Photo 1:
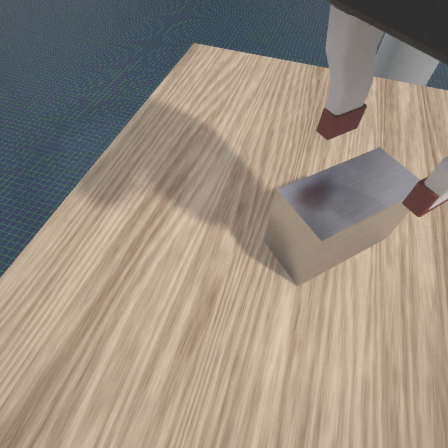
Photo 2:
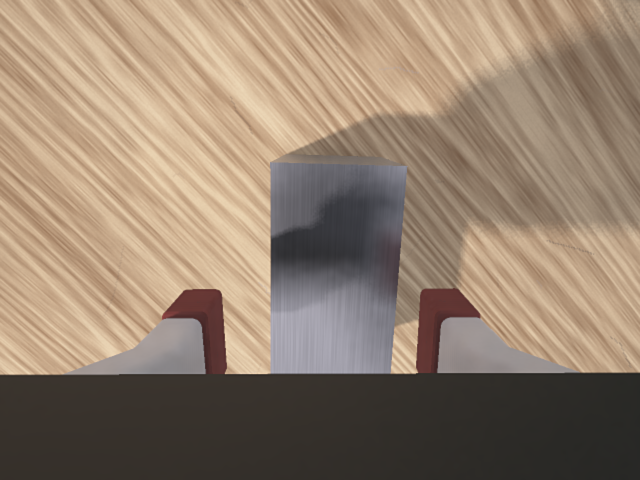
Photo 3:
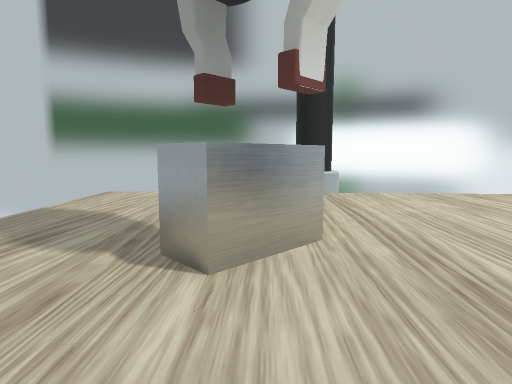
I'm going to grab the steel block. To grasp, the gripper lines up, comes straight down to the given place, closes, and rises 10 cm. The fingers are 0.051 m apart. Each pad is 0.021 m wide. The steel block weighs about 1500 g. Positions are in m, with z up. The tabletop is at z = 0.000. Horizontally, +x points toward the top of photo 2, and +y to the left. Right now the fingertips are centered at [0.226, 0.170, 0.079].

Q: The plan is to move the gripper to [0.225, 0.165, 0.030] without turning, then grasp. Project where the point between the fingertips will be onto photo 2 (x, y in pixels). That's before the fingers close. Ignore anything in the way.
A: [333, 272]

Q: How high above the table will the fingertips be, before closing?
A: 0.030 m

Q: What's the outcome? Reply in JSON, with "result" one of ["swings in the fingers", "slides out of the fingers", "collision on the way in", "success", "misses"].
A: {"result": "success"}

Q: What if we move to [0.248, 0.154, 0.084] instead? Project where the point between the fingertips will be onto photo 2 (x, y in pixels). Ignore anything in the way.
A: [388, 253]

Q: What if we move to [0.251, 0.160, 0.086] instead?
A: [364, 243]

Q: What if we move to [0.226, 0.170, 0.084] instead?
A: [321, 338]

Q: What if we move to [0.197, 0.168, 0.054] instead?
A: [325, 372]

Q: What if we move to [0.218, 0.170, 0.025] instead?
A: [321, 286]

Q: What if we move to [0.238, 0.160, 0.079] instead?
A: [361, 287]

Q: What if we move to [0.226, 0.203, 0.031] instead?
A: [234, 271]

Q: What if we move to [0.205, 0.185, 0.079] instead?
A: [267, 399]
